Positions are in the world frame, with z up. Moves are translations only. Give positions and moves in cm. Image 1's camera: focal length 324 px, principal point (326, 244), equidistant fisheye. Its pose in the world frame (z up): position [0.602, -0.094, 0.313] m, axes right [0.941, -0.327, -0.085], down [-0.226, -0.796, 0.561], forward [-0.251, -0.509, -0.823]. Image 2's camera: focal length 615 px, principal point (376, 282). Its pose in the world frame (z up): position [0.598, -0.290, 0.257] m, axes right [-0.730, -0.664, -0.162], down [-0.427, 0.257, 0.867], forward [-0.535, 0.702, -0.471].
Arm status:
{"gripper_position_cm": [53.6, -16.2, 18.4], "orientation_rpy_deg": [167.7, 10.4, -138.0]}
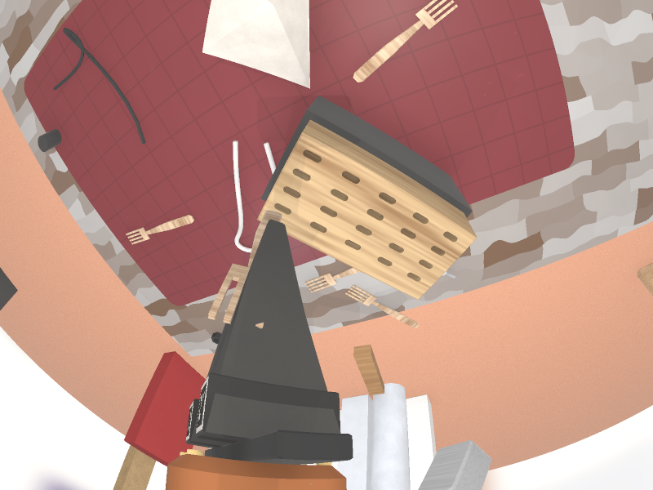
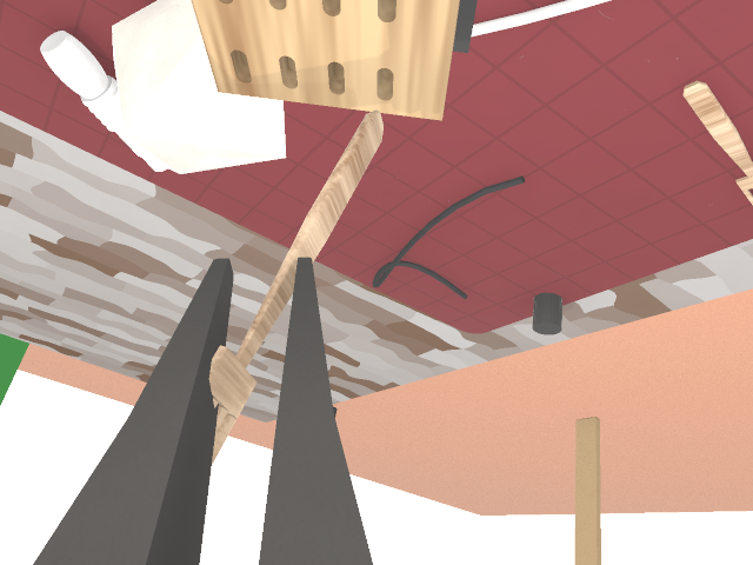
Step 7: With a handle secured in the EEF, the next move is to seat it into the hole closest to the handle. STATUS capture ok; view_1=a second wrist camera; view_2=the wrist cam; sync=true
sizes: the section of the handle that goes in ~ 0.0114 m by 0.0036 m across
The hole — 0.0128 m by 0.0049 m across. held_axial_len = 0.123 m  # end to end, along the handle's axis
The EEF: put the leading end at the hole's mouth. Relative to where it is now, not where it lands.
[0.3, -0.3, -1.0]
